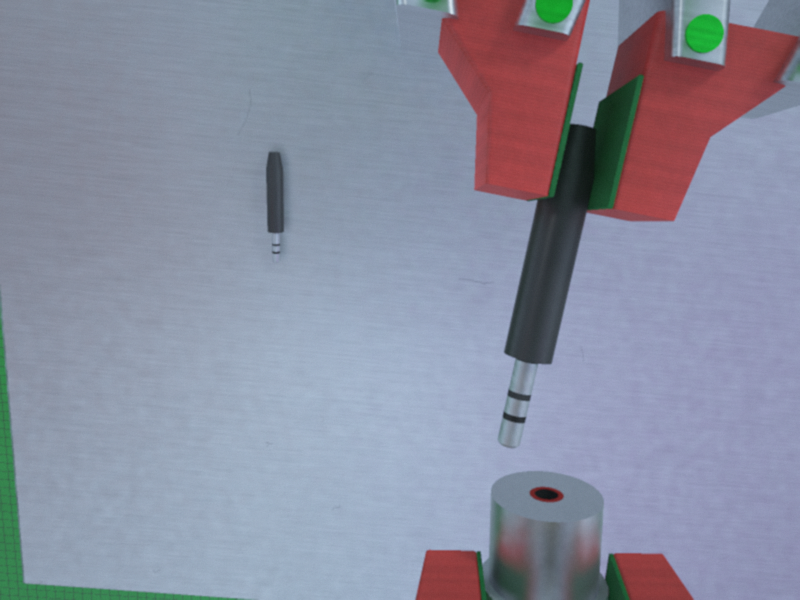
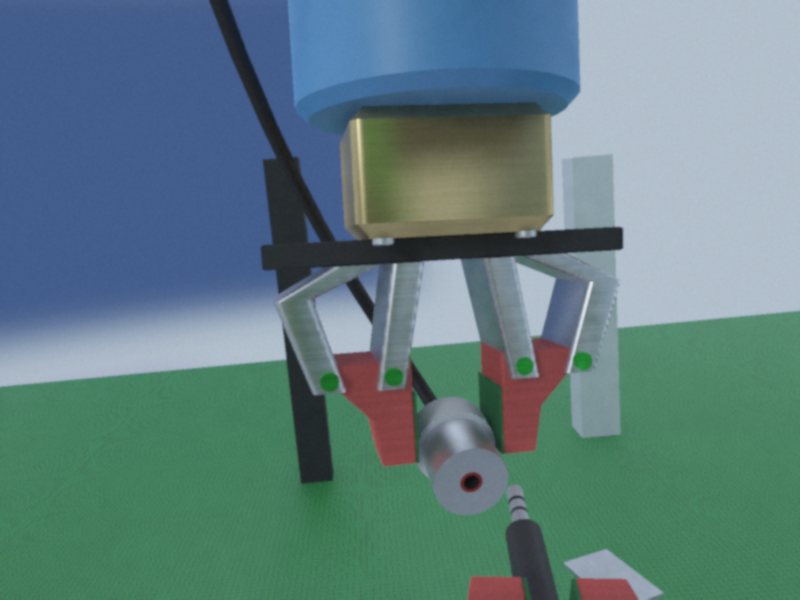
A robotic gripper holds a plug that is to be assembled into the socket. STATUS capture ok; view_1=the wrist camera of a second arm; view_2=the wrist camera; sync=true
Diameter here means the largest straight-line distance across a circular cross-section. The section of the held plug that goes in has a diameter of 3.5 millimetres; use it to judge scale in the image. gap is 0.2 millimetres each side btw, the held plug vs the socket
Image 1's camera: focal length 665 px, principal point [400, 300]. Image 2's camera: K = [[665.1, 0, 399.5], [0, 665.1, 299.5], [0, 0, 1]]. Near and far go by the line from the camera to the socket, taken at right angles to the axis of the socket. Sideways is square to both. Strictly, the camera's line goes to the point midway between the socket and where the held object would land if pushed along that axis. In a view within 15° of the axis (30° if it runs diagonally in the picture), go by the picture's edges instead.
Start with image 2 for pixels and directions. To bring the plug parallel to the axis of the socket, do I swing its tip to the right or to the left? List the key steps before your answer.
Tip at [514, 489]
30 mm back along its center line: [536, 595]
If it were straight, that would be at [569, 586]
The difference has a component of 33.3 px to the left
At about 5.66 px/mm, that's 33.3 / 5.66 = 5.9 mm
Its rear end leans asin(5.9 / 30) = 11° that way, so its tip points to the right
Final answer: left
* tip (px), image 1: [507, 445]
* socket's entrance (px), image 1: [546, 494]
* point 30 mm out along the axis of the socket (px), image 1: [554, 311]
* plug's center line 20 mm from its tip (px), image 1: [536, 319]
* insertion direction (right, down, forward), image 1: [0.00, 0.98, 0.17]
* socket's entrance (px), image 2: [471, 482]
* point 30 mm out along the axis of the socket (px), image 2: [512, 570]
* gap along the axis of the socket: 9.7 mm
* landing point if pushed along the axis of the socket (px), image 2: [500, 466]
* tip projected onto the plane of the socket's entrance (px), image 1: [505, 504]
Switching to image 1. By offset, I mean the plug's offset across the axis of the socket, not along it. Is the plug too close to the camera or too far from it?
Too close
